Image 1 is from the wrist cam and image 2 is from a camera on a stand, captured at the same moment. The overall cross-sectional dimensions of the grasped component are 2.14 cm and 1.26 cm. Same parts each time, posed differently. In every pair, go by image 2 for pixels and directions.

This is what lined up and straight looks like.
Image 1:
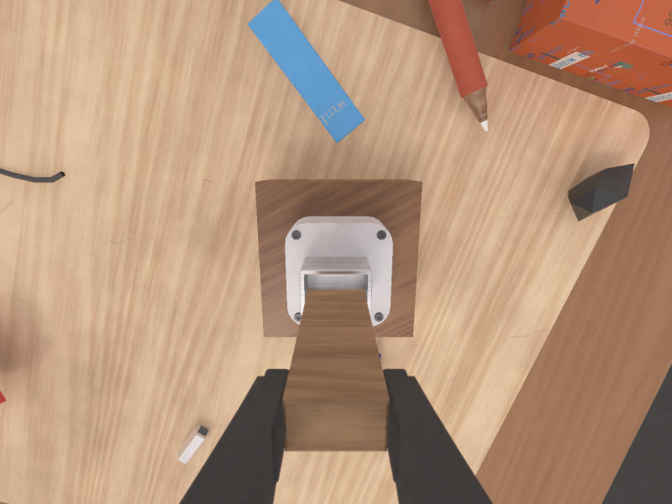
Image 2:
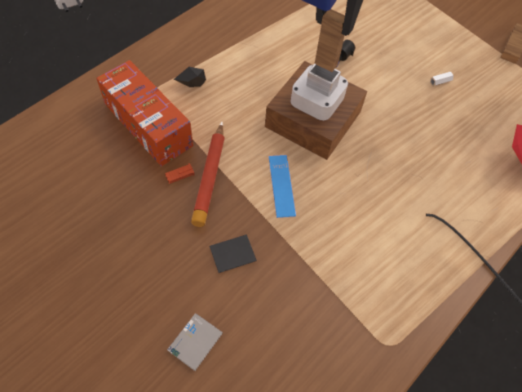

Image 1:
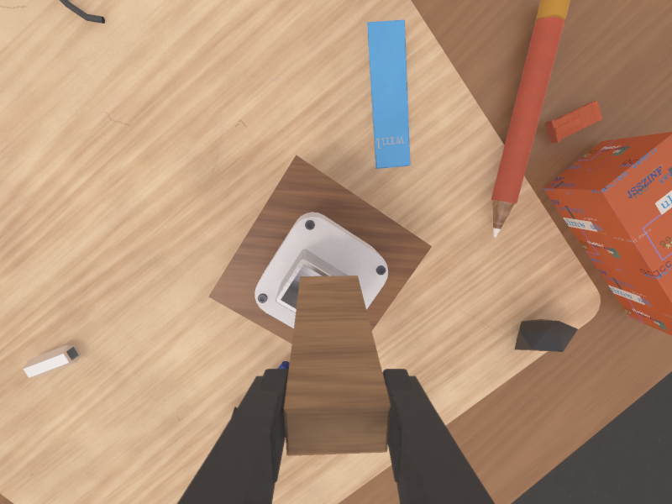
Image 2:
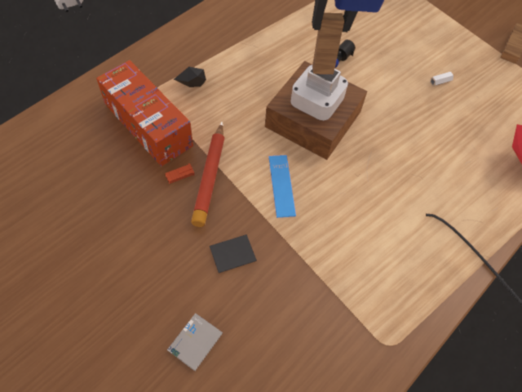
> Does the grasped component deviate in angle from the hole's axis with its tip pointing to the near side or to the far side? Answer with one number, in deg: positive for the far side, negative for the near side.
-9
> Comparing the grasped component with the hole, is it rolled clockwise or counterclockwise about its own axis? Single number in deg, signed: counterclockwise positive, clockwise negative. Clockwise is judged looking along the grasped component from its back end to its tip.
33
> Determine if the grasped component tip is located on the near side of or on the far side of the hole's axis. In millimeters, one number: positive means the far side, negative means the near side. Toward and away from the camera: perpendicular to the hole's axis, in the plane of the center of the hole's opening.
-6.7
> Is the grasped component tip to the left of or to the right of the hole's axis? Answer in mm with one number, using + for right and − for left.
-2.1
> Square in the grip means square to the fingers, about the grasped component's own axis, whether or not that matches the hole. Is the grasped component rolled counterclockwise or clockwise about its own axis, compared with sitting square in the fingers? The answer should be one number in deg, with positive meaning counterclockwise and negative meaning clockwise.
0
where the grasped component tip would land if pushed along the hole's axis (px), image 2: (321, 76)
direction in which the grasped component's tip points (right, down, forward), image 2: [-0.06, 0.64, 0.77]
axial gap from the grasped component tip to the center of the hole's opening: 7.8 mm

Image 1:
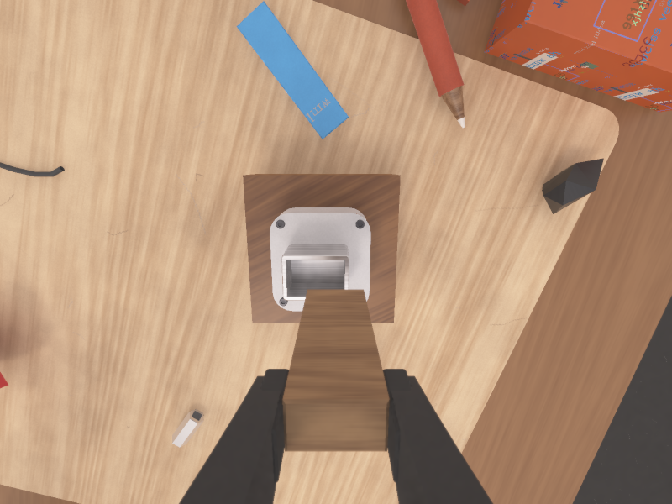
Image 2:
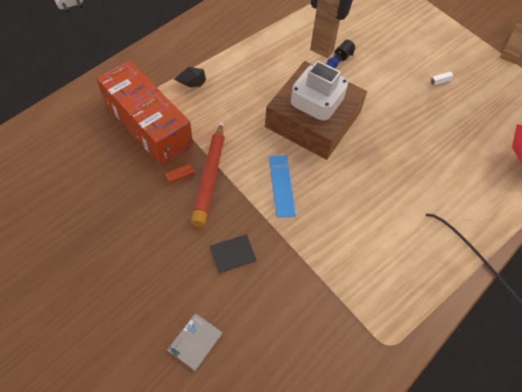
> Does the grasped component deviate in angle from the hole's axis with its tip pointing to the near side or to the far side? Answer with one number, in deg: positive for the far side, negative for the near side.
0
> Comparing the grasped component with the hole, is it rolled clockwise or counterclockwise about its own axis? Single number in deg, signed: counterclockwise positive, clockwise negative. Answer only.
0
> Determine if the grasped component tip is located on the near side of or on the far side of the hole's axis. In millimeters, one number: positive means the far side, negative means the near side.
6.0
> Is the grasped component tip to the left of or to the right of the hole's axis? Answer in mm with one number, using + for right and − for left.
-7.2
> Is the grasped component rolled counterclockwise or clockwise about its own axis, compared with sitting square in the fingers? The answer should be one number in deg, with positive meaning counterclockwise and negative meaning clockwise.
0
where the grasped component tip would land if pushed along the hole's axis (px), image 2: (318, 66)
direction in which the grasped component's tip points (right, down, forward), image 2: [-0.04, 0.52, 0.86]
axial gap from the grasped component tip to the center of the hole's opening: 22.5 mm

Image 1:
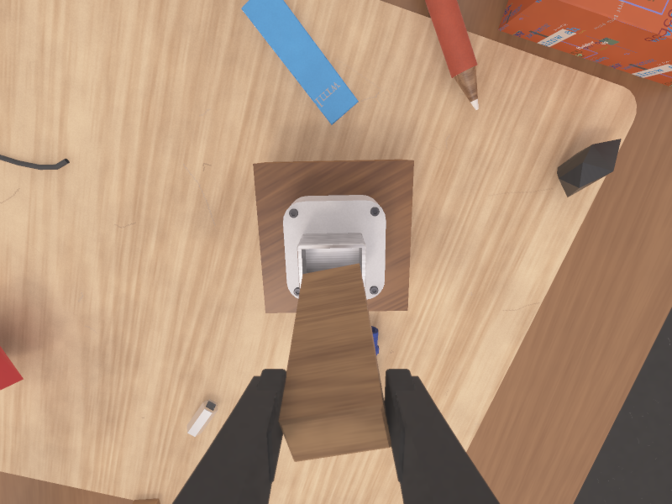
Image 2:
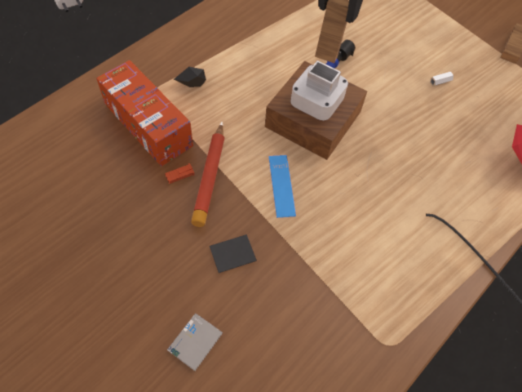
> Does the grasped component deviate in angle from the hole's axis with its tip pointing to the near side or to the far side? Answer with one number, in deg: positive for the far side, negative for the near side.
-8
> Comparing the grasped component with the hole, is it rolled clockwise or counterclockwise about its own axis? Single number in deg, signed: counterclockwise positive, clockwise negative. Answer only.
11
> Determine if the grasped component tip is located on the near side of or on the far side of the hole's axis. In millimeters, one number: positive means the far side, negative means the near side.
-1.0
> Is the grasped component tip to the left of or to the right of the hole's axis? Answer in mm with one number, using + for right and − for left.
-1.6
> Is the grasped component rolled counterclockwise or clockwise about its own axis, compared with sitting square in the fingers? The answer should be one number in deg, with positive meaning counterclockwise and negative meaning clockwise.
12
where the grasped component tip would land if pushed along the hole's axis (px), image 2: (322, 72)
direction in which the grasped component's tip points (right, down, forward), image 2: [-0.11, 0.61, 0.78]
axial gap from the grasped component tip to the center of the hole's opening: 22.3 mm

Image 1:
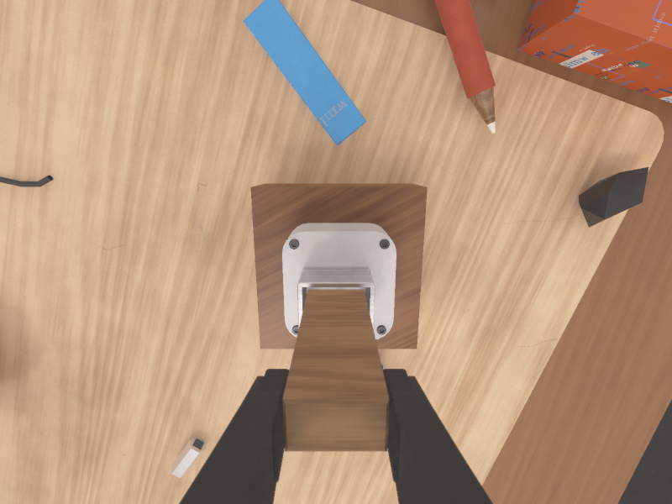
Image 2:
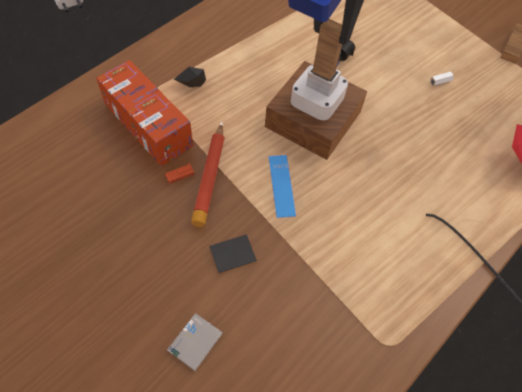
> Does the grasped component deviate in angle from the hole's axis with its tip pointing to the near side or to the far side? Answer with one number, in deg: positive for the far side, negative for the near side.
0
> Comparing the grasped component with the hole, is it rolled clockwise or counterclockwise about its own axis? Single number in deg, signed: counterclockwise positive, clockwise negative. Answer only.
0
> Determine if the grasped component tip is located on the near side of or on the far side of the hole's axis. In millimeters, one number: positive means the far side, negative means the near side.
-1.9
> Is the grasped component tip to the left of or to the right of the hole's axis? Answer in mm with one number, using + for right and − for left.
-0.6
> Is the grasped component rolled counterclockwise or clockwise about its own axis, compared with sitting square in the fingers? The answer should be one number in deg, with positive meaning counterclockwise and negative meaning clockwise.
0
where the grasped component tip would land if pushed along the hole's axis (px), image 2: (323, 73)
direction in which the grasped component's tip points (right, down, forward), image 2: [-0.04, 0.51, 0.86]
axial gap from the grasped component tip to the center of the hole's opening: 0.8 mm
